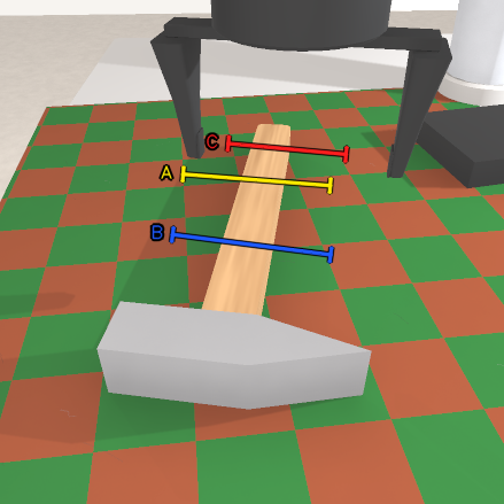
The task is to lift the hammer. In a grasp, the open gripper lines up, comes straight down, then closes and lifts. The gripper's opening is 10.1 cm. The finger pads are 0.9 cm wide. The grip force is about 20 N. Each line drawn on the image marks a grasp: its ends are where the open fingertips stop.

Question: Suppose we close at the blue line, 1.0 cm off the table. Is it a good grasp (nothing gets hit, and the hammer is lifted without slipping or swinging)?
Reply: No
